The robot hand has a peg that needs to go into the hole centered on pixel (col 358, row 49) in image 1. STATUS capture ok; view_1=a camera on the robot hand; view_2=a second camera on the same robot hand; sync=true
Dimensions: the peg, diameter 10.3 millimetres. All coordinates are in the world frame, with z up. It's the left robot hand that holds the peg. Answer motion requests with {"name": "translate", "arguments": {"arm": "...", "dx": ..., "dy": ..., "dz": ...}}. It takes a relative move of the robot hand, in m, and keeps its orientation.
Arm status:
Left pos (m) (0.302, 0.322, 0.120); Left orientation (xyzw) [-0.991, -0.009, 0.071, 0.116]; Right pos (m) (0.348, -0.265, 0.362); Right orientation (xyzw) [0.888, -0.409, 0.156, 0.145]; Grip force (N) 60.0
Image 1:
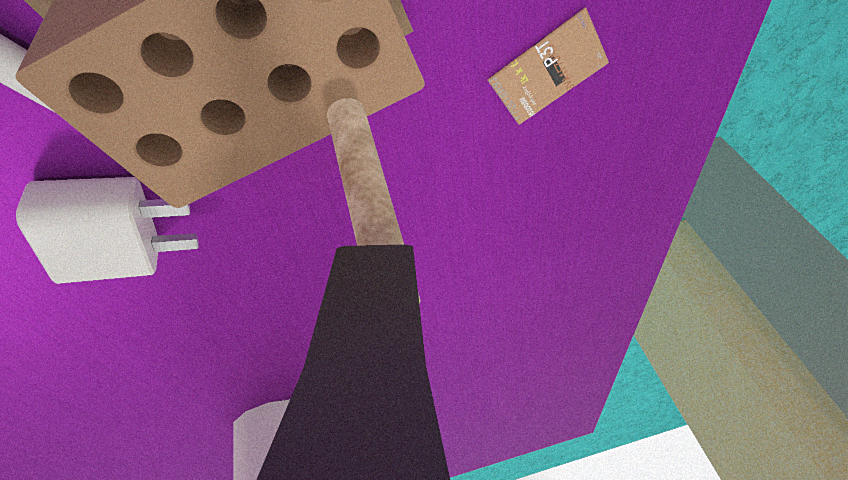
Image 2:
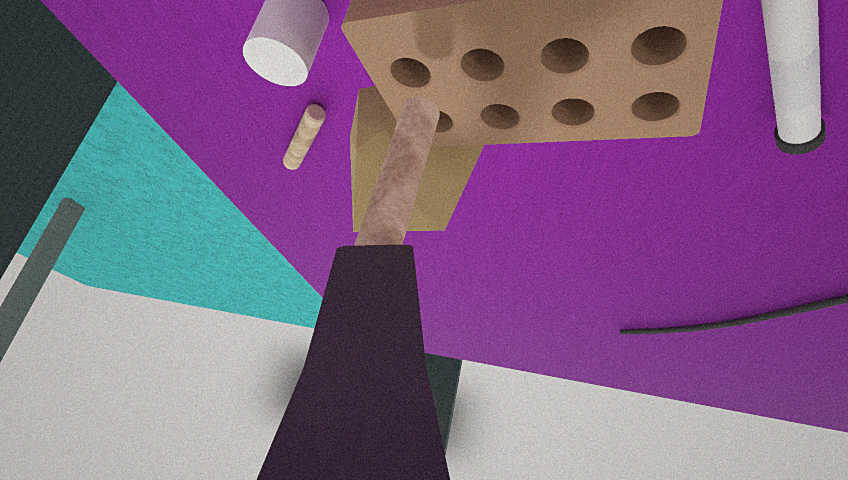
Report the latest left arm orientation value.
[-0.991, -0.009, 0.071, 0.116]

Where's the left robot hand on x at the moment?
0.302

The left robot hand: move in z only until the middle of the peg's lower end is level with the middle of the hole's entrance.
{"name": "translate", "arguments": {"arm": "left", "dx": 0.000, "dy": 0.000, "dz": -0.018}}
